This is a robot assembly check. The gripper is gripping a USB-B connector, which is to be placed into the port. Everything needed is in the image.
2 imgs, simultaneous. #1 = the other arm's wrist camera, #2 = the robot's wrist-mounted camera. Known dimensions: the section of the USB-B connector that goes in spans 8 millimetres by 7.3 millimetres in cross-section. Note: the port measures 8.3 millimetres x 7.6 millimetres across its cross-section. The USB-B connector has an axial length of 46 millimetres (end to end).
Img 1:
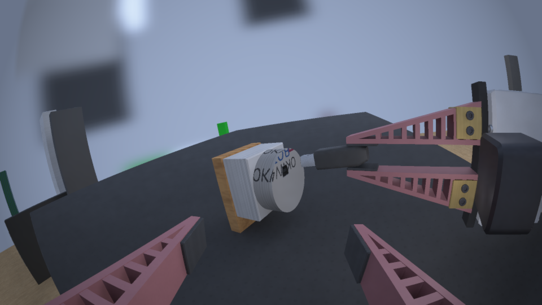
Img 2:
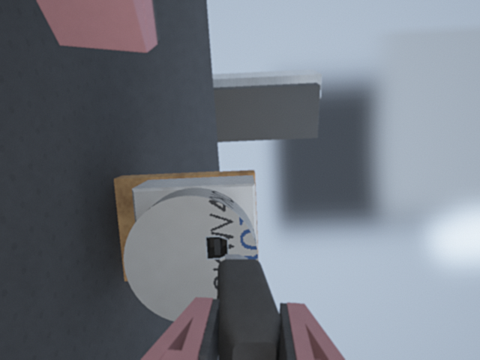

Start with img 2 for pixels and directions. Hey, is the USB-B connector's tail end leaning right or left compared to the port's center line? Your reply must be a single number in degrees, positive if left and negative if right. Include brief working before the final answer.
Tip at (236, 265)
30 mm back along its center line: (245, 317)
If it were straight, that would be at (234, 318)
The difference has a component of 11.1 px right
At about 4.26 px/mm, that's 11.1 / 4.26 = 2.6 mm
Its tail end leans asin(2.6 / 30) = 5° that way, so its tip points left
Final answer: -5

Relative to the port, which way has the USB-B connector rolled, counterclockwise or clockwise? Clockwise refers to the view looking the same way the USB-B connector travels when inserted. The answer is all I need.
Clockwise

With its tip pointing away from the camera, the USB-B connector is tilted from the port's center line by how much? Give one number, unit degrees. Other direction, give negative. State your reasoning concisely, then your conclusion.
If it were straight, the USB-B connector would be seen about 23° from end-on
It's seen about 23° from end-on
Its tail end leans 23 - 23 = 0°
Final answer: 0

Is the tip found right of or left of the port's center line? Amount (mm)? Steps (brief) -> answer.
Tip at (236, 265), port at (217, 247)
Gap along the axis ≈ 15.7 mm
Pushed straight in, it lands at (236, 248)
Its miss has a component of 19.6 px right
Scale that way ≈ 2.69 px/mm
Offset = 19.6 / 2.69 = 7.3 mm
Final answer: Right, 7.3 mm
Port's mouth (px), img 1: (285, 170)
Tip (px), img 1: (302, 160)
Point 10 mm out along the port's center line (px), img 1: (296, 170)
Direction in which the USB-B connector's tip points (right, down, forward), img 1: [-0.80, 0.12, 0.59]
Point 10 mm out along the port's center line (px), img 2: (215, 258)
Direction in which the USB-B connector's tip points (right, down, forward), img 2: [-0.08, -0.15, 0.99]
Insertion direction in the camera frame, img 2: [0.00, -0.15, 0.99]
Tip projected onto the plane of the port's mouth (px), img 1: (283, 160)

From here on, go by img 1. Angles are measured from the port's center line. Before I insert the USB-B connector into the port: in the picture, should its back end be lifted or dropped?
Dropped

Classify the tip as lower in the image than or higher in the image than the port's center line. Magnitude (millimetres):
Higher, 7.1 mm

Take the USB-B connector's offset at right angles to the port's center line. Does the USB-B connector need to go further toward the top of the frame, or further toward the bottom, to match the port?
Further toward the bottom
